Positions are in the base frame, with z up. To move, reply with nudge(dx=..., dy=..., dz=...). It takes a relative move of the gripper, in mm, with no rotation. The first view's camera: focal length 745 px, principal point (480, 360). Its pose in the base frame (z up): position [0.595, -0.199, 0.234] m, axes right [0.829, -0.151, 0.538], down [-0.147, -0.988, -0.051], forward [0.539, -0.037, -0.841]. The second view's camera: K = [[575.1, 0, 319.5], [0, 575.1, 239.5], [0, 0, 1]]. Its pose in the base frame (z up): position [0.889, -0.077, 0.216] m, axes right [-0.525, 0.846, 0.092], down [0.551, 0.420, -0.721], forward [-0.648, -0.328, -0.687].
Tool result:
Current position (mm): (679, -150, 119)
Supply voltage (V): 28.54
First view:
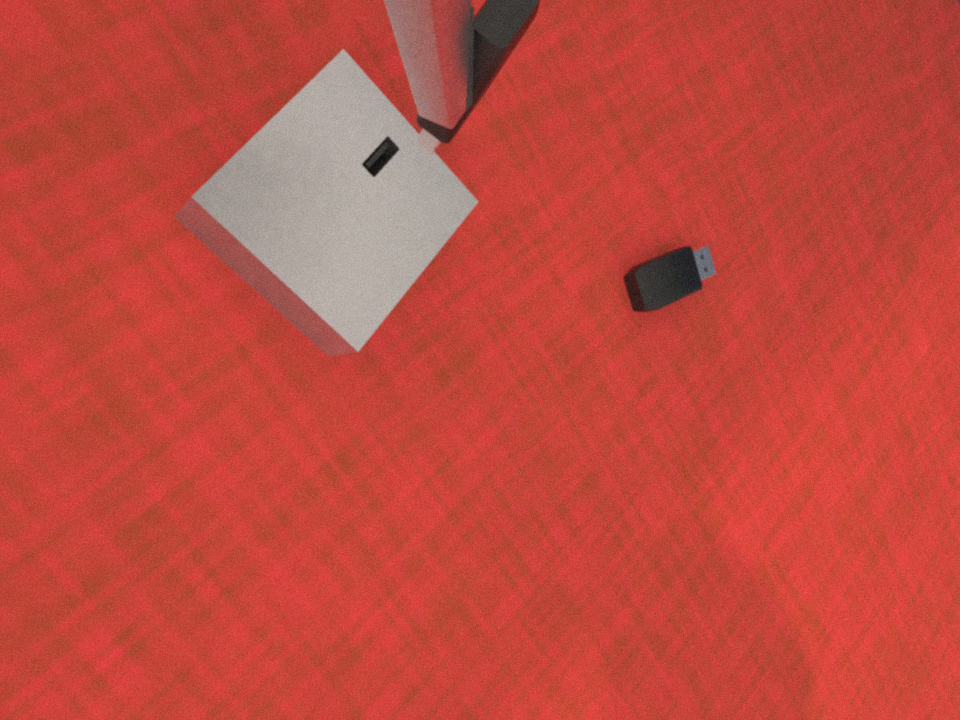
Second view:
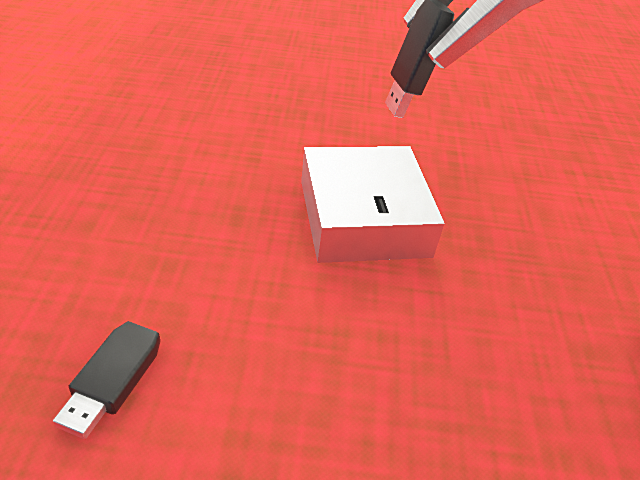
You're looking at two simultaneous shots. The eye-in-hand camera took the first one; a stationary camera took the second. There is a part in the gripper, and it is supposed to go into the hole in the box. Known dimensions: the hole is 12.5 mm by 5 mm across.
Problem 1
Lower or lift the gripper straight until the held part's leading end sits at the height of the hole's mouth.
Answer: nudge(dx=0, dy=0, dz=-44)
